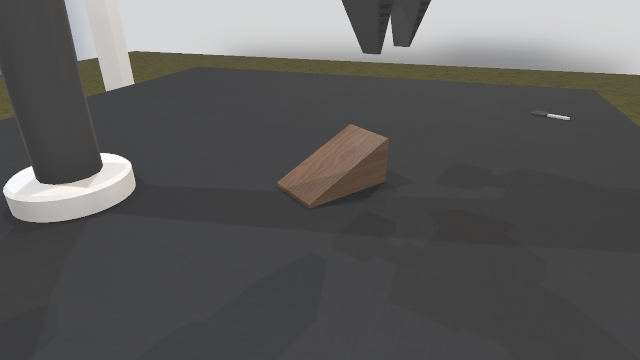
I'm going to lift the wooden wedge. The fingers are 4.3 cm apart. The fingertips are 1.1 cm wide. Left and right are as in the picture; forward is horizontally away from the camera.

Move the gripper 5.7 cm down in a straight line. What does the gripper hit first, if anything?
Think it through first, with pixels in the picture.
Path of the gripper's tip: (387, 49) to (382, 126)
Height above the table: 11.3 cm to 5.6 cm
Nothing is in the way.
Answer: Nothing
